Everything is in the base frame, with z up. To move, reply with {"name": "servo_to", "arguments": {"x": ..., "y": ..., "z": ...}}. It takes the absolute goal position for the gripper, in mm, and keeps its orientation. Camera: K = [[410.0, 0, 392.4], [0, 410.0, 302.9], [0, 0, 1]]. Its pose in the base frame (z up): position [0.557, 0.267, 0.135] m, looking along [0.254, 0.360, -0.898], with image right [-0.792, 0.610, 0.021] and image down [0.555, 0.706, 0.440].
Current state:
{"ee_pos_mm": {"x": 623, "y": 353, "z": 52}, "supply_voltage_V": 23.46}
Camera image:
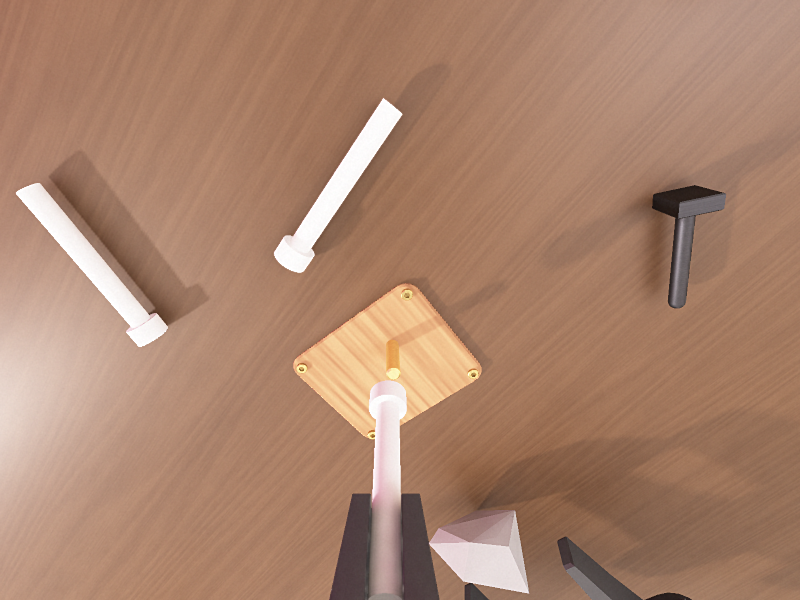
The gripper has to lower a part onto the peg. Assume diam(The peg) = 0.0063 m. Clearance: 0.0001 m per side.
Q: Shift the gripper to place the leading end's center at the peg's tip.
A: {"name": "servo_to", "arguments": {"x": 621, "y": 355, "z": 39}}
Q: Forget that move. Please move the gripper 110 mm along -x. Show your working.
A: Now at {"x": 623, "y": 353, "z": 52}
Move by {"x": -110, "y": 0, "z": 0}
x: 623 - 110 = 513
y: 353 + 0 = 353
z: 52 + 0 = 52
So: {"name": "servo_to", "arguments": {"x": 513, "y": 353, "z": 52}}
